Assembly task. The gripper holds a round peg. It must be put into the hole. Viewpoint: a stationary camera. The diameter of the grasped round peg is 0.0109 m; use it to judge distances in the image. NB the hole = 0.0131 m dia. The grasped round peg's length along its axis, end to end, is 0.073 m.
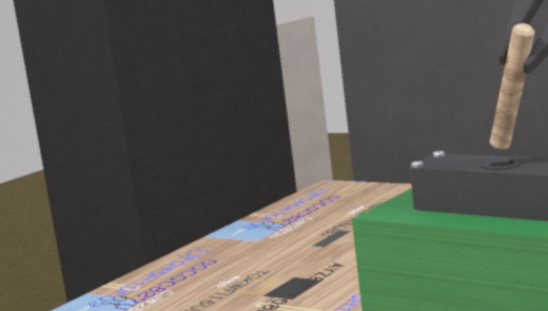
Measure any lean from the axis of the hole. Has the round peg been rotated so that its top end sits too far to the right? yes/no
yes

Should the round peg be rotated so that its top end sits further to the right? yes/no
no

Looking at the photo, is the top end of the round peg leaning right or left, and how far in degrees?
Right, 13°

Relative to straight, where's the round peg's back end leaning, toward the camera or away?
It's leaning toward the camera.
